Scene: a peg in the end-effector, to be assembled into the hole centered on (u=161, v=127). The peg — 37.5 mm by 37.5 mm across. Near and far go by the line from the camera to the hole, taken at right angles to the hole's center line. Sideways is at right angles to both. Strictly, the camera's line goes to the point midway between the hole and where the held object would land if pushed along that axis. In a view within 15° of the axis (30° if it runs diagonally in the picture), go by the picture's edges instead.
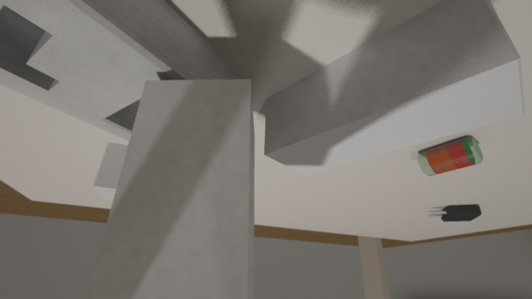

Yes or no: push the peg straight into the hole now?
No. Swing the peg's back end 3° away from the viewer, pivoting on its leading end. Roll it 33° anticlockwise, as seen from its back end. Shift the peg 18.5 mm to the left and 31.7 mm away from the viewer. Then guide it straight in.
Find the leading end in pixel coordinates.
x=208, y=110
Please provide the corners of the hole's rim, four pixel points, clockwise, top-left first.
x=104, y=120, x=152, y=94, x=215, y=134, x=168, y=150
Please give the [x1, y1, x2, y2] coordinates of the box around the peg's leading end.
[149, 79, 252, 133]
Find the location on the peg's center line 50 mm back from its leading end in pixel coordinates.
x=195, y=230
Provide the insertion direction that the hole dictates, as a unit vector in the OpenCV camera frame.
[0.03, -0.89, 0.45]
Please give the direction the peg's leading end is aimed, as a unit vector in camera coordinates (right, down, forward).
[-0.02, -0.88, 0.48]
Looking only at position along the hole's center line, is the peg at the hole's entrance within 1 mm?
no
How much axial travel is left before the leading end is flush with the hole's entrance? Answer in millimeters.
4.7 mm
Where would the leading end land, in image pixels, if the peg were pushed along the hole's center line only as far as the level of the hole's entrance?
x=209, y=101
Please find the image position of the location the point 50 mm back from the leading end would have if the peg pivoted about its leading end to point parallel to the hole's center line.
x=189, y=231
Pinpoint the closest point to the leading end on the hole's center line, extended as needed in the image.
x=159, y=135
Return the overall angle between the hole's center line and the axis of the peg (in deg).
3°
